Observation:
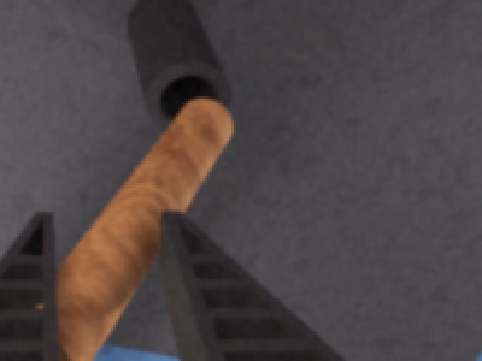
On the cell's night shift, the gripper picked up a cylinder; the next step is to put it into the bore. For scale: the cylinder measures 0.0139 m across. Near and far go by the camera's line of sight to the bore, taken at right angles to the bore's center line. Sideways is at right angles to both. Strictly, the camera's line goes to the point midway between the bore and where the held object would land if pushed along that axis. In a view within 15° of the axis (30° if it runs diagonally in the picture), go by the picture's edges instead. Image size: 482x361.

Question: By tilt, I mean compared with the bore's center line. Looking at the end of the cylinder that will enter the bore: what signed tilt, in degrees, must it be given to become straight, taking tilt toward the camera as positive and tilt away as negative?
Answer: 14°
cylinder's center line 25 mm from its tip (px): (175, 167)
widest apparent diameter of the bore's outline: 56 px
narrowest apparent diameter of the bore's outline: 46 px
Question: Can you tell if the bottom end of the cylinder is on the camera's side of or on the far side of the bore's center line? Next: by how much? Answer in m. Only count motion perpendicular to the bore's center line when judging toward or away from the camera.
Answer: 0.0053 m to the far side
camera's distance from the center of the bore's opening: 19.3 cm
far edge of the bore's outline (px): (196, 121)
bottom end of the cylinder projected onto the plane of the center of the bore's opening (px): (204, 112)
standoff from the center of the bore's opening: 0.0041 m
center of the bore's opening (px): (188, 100)
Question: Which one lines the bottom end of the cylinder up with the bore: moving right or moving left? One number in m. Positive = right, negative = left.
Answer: -0.0029
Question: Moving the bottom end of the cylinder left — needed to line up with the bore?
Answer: yes
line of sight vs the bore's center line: 33°
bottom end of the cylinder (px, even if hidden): (207, 120)
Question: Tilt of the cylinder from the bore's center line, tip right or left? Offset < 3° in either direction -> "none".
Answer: right
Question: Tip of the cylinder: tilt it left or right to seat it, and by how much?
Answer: Left by 26°
